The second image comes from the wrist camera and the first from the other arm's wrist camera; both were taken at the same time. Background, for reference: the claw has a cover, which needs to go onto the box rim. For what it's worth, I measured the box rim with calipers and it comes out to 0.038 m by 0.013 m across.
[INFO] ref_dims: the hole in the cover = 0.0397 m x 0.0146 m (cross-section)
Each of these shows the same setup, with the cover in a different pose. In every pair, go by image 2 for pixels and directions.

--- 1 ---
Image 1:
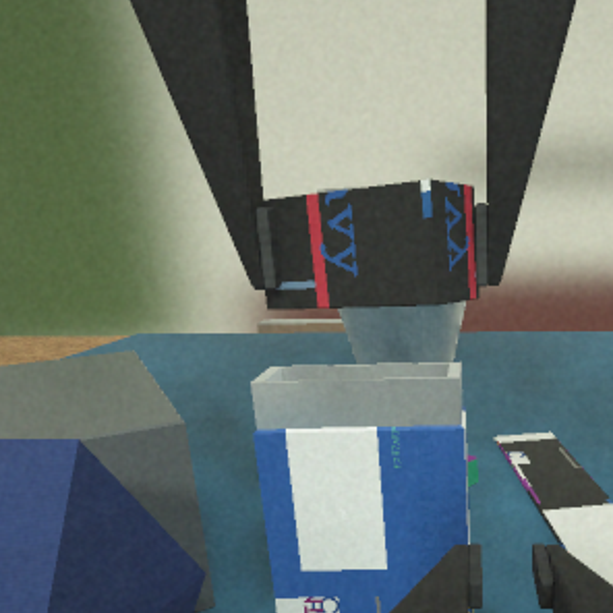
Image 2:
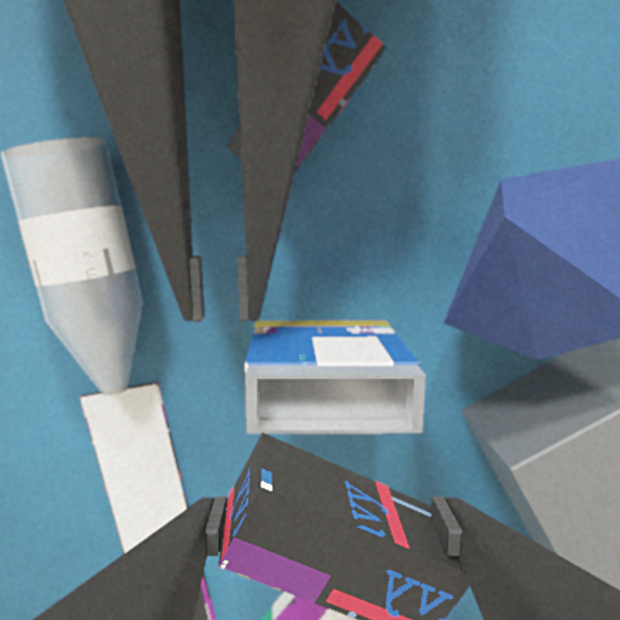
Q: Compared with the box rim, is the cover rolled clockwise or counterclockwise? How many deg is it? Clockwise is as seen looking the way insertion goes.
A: 26.5 deg clockwise
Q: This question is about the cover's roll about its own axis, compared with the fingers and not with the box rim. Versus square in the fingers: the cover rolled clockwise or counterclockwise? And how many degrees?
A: 26.6 deg clockwise
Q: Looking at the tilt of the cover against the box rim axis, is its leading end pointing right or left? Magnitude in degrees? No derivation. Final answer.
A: 0.8 deg left
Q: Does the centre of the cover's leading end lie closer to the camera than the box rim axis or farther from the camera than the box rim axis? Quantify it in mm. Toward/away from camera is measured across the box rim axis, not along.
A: 19 mm farther
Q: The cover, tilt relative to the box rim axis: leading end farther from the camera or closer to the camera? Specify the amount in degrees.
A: 5.0 deg closer
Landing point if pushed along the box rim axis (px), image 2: (333, 486)

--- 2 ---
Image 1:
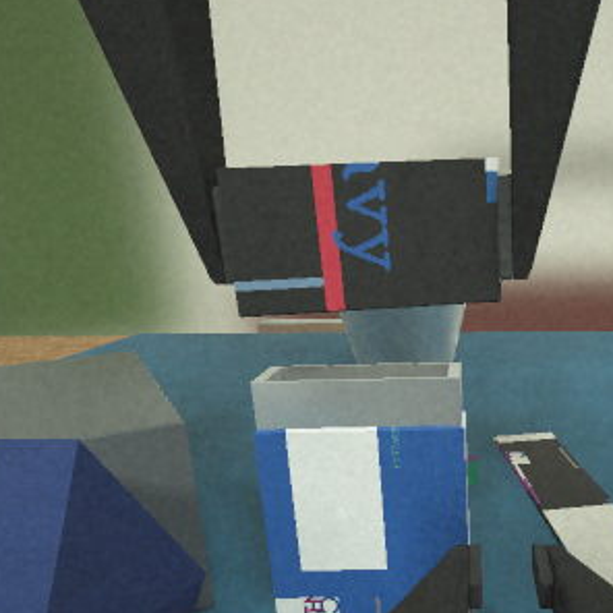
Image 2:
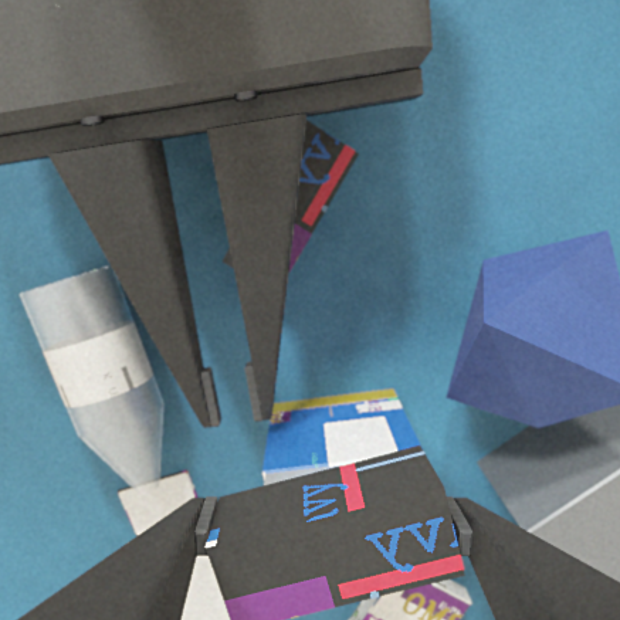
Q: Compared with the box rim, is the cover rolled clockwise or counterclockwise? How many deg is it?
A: 8.0 deg counterclockwise
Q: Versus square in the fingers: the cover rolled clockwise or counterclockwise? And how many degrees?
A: 15.5 deg counterclockwise
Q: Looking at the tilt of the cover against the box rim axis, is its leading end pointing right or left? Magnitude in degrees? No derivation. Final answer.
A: 0.6 deg left
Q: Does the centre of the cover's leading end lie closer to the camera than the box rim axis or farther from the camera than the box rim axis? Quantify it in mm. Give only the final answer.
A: 7 mm closer
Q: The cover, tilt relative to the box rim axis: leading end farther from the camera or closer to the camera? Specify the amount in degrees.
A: 2.0 deg farther
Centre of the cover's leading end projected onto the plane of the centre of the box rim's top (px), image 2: (326, 480)

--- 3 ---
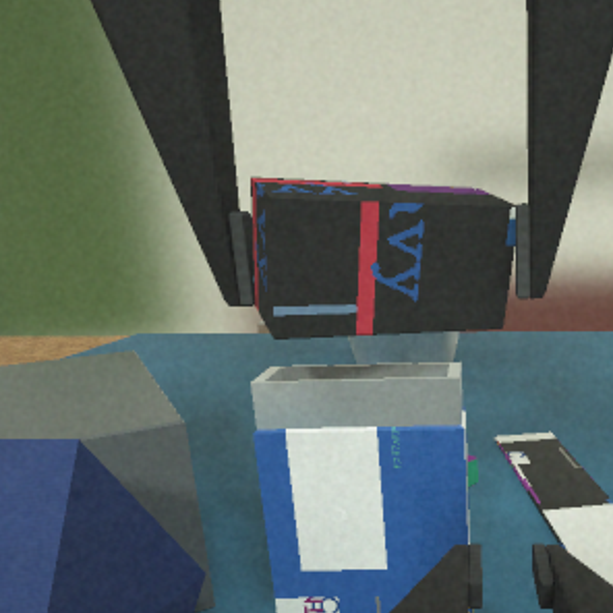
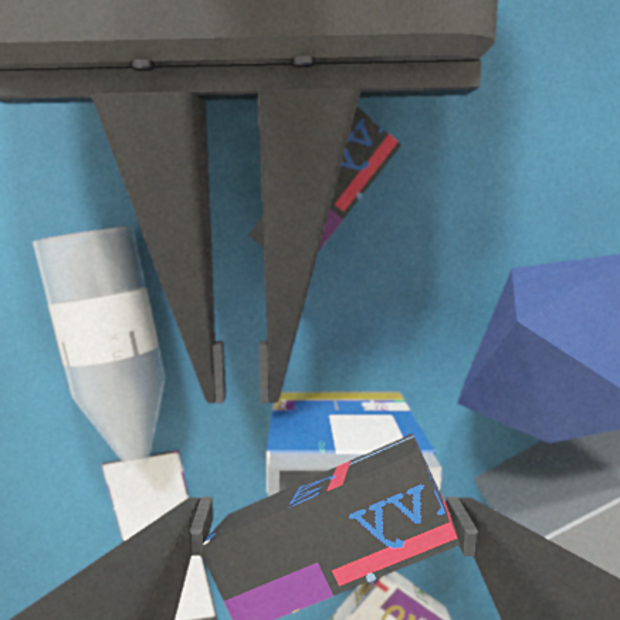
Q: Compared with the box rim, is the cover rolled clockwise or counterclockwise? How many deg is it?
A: 26.1 deg counterclockwise
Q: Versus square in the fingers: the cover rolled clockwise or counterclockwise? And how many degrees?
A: 25.5 deg counterclockwise
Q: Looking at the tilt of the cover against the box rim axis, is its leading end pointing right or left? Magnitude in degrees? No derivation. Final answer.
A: 6.5 deg right
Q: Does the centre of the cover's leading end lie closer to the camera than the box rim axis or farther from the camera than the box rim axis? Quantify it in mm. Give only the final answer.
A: 1 mm closer
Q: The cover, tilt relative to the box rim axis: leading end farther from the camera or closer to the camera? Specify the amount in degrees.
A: 10.6 deg farther
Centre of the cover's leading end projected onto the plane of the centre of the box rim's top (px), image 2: (333, 492)
